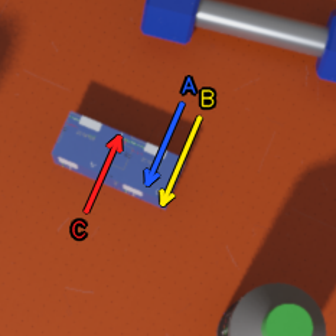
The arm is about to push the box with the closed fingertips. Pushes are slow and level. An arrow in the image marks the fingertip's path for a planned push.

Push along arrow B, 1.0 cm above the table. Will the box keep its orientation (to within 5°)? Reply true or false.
false
